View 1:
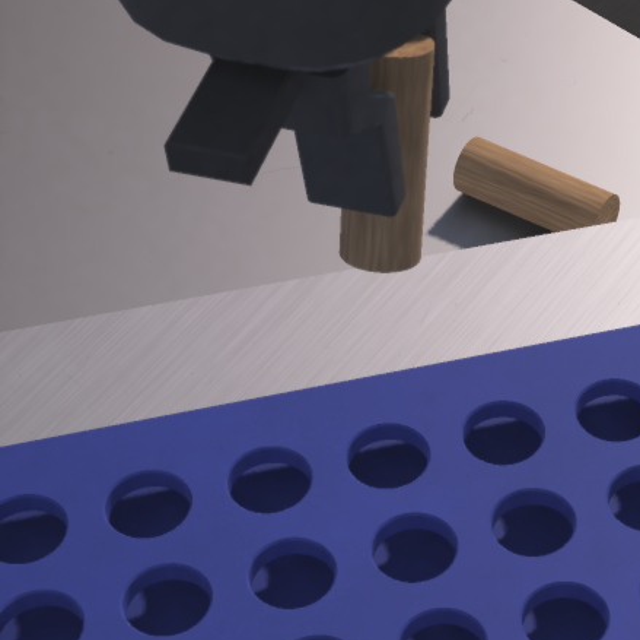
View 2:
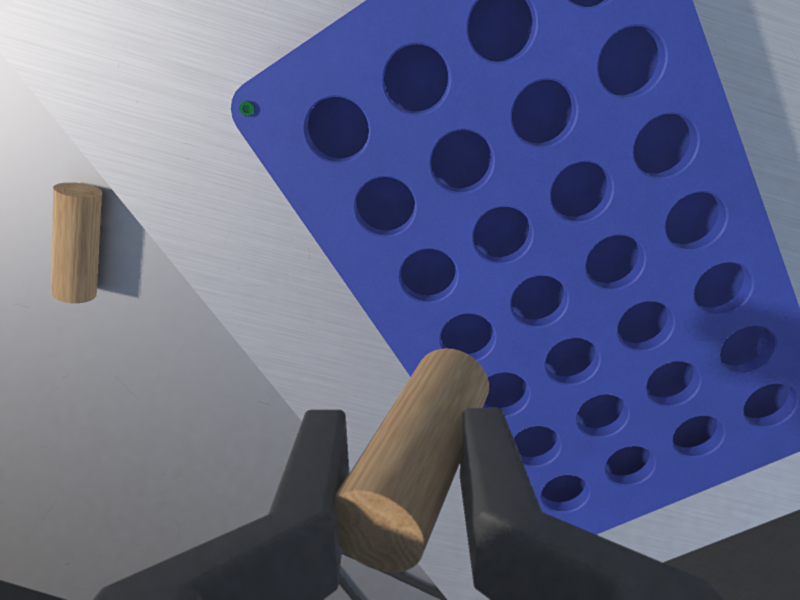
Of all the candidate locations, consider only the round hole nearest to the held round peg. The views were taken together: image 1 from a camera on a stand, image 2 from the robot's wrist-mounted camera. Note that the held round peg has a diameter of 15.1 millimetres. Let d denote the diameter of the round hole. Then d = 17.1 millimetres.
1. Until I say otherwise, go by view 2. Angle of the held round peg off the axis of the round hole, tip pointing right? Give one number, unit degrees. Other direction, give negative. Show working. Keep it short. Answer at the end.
Tip at x=452, y=381
30 mm back along its center line: x=401, y=479
If it were straight, that would be at x=467, y=486
The difference has a component of 64.8 px left
At about 6.29 px/mm, that's 64.8 / 6.29 = 10.3 mm
Its back end leans asin(10.3 / 30) = 20° that way, so its tip points right
So: 20

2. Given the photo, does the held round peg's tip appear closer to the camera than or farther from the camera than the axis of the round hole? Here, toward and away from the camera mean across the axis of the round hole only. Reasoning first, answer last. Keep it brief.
View 2: tip at x=452, y=381, round hole at x=428, y=276
View 1: tip at x=380, y=254, round hole at x=387, y=455
Let g be the gap along the axis, d the offset away from view 2's camera, and s the offset to the right in view 2
s ≈ 2.4 mm
In view 2 it looks 21.8 mm out along the axis: 0.39 g + 0.92 d - 0.02 s = 21.8
In view 1 it looks 37.3 mm out along the axis: 0.64 g + 0.19 d - 0.74 s = 37.3
Solving: g = 61.8 mm, d = -2.4 mm
So: Closer
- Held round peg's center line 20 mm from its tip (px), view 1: x=385, y=155
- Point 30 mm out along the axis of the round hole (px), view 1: x=379, y=359
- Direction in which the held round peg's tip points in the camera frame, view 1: [-0.12, 0.85, 0.51]
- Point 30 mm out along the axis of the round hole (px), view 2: x=433, y=322
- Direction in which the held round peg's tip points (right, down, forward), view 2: [0.34, -0.41, 0.85]
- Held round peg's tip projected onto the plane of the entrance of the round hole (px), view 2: x=435, y=267
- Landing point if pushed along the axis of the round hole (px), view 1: x=397, y=465
